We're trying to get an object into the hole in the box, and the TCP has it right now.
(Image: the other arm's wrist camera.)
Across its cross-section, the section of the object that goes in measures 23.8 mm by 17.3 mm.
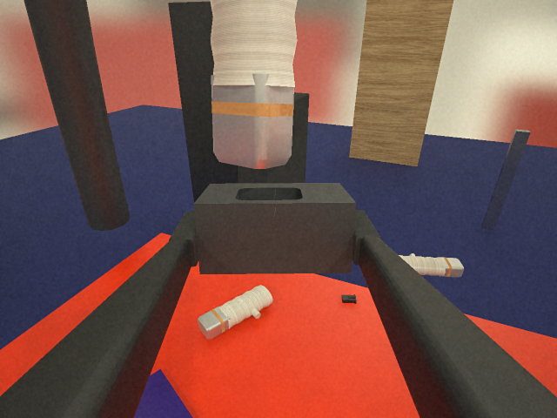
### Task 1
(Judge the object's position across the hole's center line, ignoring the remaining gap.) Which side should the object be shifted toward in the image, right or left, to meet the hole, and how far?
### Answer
Right, 6.0 mm

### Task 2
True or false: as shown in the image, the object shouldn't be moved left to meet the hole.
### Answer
True

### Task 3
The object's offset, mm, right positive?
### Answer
-6.0 mm

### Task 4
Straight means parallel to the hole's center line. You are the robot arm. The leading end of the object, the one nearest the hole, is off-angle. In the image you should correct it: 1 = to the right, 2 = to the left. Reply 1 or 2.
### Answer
1

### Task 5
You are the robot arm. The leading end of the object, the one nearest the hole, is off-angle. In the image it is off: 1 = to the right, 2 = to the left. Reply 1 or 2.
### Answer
2

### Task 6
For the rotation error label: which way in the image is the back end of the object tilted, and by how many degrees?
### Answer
Right, 2°

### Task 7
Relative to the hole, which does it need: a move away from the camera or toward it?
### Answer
away

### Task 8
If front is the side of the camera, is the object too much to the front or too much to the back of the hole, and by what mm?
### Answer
Too much to the front, 7.1 mm.

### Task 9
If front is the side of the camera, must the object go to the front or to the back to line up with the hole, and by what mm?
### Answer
To the back, 7.1 mm.
